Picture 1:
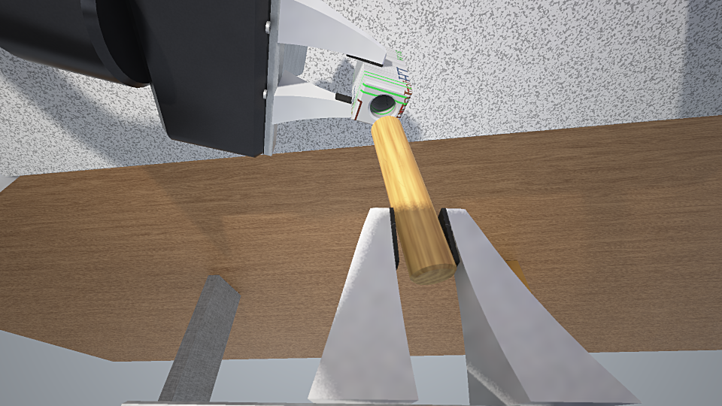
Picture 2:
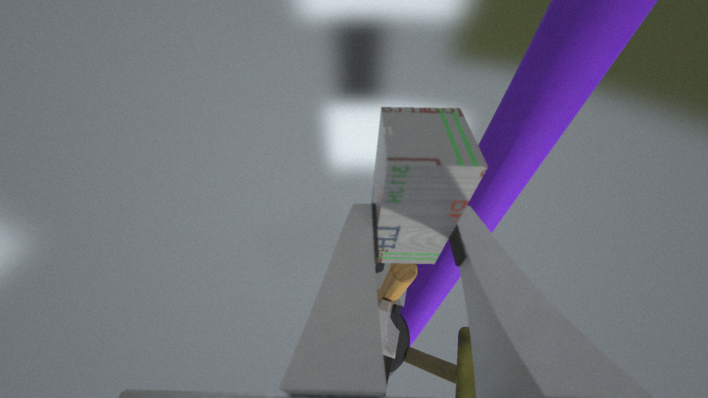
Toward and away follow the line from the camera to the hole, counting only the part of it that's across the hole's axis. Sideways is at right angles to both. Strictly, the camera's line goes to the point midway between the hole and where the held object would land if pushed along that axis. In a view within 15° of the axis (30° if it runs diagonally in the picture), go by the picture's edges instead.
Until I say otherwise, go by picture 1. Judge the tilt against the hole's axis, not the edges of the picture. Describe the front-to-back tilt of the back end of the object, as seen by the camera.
Leaning away from the camera

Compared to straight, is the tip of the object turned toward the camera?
Yes

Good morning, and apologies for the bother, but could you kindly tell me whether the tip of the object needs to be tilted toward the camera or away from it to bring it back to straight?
Away

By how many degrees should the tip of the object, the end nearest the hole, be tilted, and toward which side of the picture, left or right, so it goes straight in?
8° to the right

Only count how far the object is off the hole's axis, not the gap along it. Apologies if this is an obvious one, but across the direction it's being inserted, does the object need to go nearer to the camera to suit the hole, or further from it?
further
